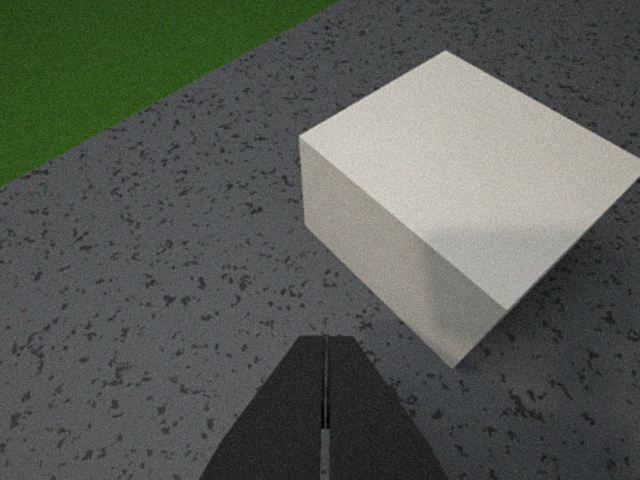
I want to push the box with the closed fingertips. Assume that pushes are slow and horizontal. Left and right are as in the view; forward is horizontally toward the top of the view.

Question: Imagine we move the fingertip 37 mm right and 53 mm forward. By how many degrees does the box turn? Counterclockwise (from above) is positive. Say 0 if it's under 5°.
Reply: 0

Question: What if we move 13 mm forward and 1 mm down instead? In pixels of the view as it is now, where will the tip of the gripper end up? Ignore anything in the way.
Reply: (325, 299)

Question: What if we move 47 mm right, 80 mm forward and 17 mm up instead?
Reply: (464, 95)
